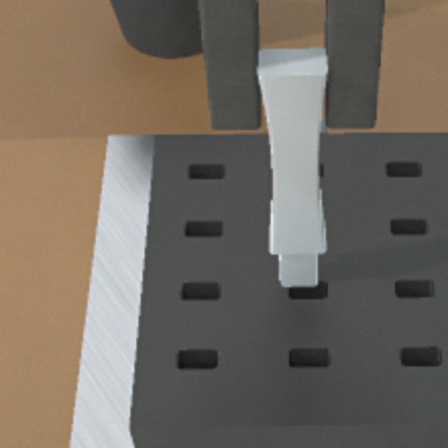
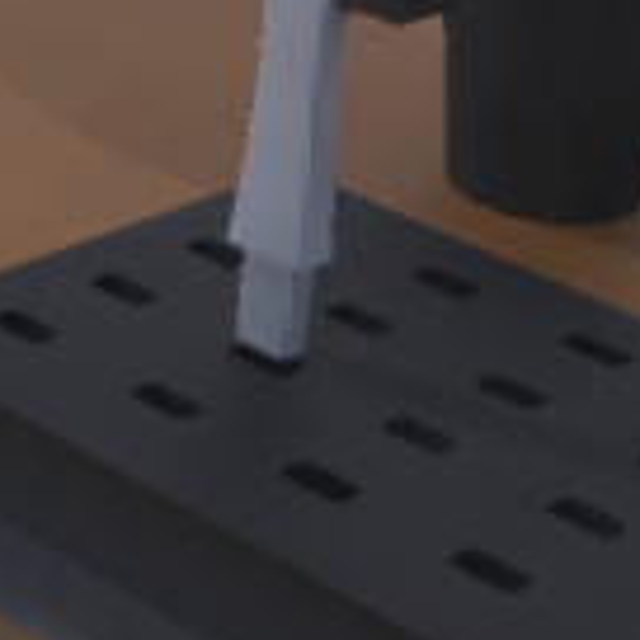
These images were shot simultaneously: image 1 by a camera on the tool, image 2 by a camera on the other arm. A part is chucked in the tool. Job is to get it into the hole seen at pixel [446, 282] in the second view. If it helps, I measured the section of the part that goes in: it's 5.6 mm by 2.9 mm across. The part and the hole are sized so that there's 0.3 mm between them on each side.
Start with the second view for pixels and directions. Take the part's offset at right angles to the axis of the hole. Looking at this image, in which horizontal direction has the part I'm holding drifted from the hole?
To the left.
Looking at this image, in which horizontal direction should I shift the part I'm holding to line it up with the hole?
To the right.
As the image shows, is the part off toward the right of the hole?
No
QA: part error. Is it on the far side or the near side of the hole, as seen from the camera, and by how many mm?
Near side, 17.9 mm
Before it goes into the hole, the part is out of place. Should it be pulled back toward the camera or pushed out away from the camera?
Pushed out
